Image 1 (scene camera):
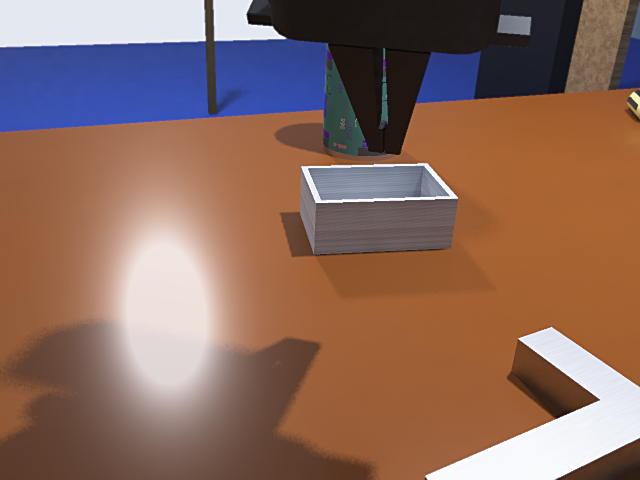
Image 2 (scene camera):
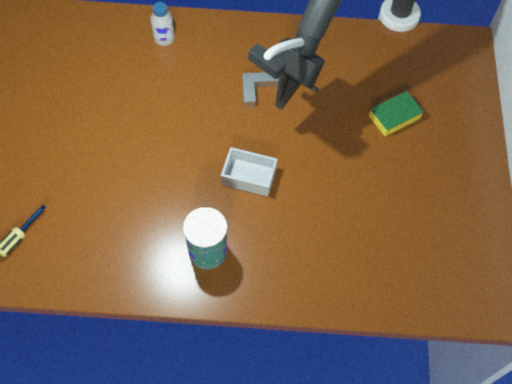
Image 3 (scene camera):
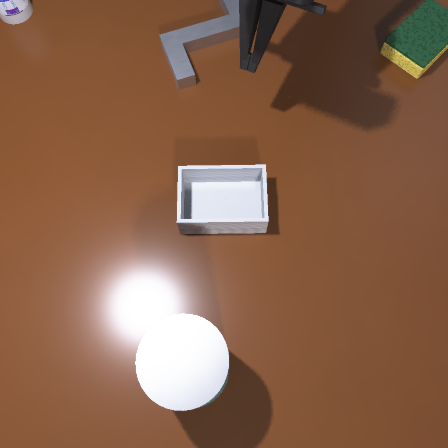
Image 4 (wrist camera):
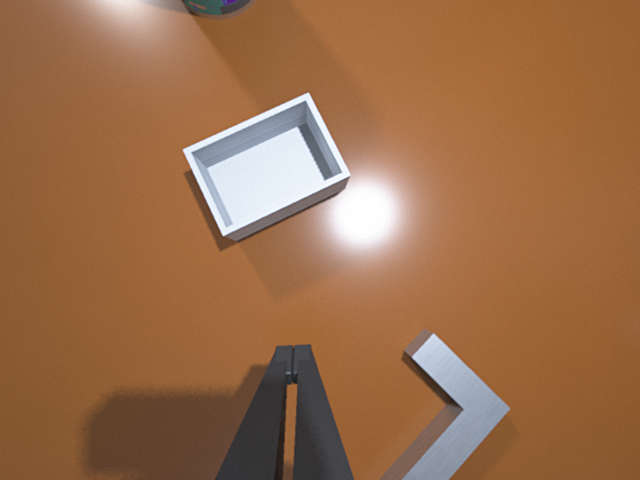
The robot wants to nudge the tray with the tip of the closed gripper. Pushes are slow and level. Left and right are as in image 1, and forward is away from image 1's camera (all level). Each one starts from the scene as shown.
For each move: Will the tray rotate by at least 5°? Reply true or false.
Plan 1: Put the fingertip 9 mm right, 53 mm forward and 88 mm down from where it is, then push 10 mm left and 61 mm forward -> true
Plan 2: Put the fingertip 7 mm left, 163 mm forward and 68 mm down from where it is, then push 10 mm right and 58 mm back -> true
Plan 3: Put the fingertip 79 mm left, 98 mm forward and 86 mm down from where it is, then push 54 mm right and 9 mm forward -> false
